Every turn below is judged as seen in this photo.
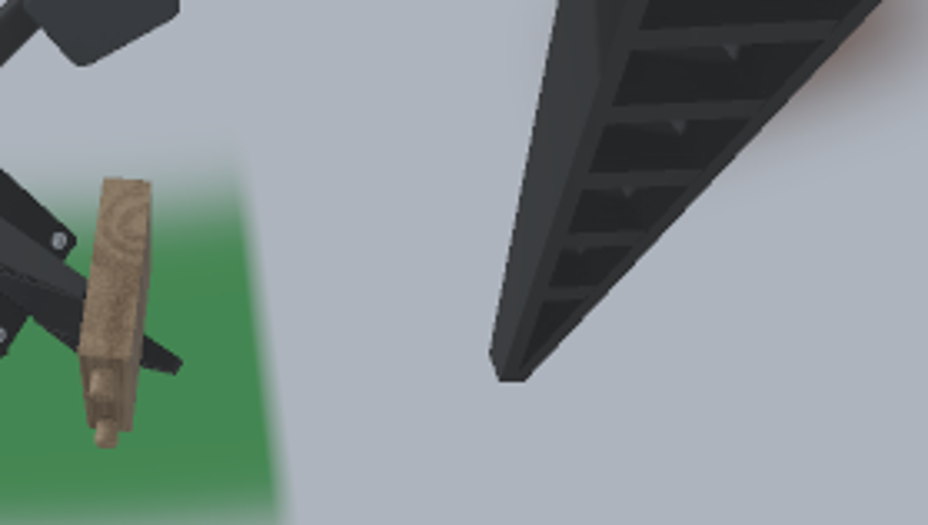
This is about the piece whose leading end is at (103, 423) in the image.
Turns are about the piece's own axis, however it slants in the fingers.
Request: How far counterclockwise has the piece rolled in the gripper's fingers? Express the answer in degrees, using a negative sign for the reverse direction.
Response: -30
